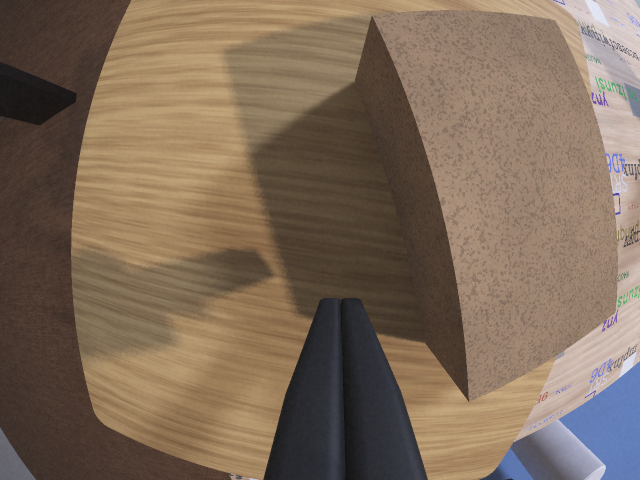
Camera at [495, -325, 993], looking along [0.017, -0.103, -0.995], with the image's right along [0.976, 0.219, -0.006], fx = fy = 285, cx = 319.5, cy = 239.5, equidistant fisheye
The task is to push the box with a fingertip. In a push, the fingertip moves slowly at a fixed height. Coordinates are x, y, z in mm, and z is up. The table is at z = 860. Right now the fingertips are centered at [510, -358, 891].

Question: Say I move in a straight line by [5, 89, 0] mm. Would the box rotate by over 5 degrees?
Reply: Yes

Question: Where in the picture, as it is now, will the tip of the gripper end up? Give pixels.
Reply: [402, 83]

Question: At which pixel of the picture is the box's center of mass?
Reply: [507, 190]

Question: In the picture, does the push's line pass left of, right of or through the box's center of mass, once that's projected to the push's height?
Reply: Left of it

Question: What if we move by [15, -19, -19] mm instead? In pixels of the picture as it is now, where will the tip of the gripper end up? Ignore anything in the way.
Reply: [359, 336]

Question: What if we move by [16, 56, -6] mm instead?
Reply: [409, 172]

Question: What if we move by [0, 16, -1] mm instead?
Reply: [349, 266]
